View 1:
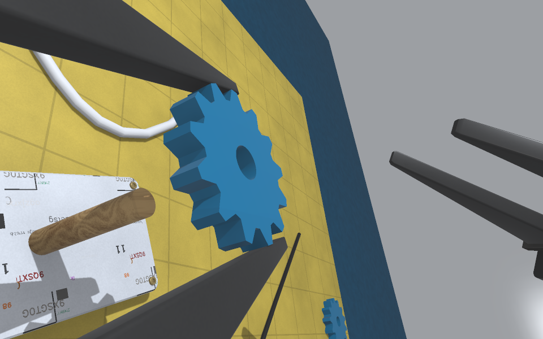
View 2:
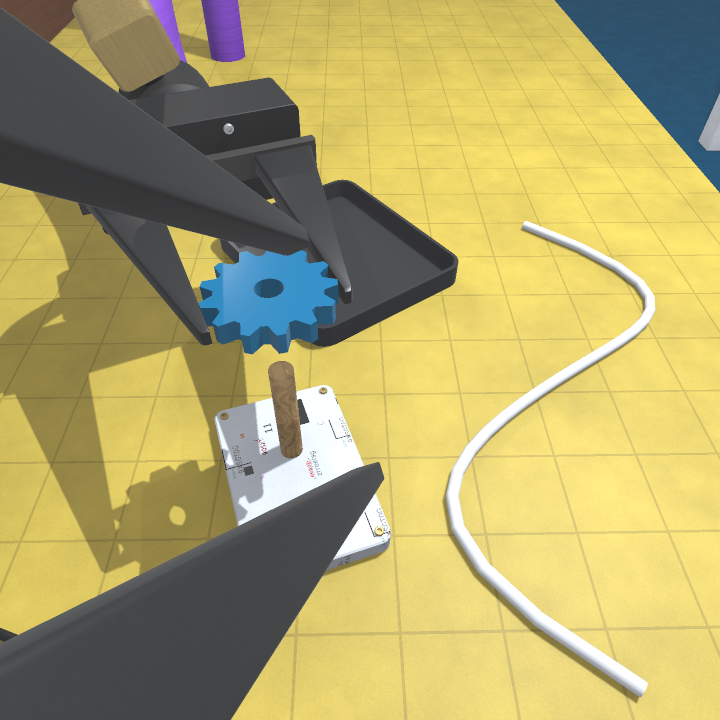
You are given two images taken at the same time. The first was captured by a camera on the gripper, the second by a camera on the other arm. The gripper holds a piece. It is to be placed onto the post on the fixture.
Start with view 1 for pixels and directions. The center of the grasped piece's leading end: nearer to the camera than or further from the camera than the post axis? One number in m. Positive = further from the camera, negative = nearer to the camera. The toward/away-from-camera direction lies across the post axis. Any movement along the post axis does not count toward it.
-0.0011
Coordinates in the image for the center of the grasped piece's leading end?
[222, 171]
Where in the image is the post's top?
[144, 202]
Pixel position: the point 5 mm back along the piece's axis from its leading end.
[235, 166]
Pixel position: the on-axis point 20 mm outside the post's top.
[186, 186]
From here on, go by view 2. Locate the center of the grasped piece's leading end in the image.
[271, 306]
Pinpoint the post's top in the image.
[280, 370]
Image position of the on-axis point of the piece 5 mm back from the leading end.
[269, 296]
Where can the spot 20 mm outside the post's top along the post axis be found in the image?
[276, 337]
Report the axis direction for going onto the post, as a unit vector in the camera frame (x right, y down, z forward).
[-0.01, 0.69, 0.73]
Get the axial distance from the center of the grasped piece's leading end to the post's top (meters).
0.0364 m
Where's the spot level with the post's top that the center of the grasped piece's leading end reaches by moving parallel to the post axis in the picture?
[279, 368]
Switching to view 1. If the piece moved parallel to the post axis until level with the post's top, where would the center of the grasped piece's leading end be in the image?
[141, 203]
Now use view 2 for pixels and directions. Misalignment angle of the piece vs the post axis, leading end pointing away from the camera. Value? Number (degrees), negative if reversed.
0
